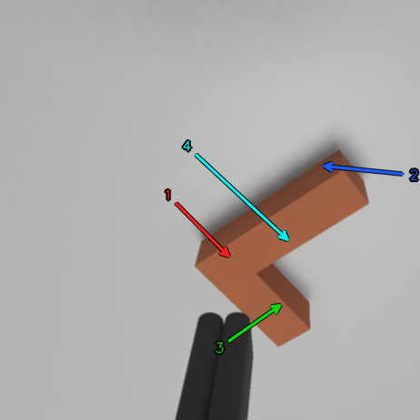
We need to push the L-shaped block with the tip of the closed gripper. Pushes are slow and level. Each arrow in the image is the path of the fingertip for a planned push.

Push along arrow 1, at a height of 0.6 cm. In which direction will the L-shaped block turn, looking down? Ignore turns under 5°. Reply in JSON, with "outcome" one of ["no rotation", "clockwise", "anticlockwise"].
{"outcome": "anticlockwise"}
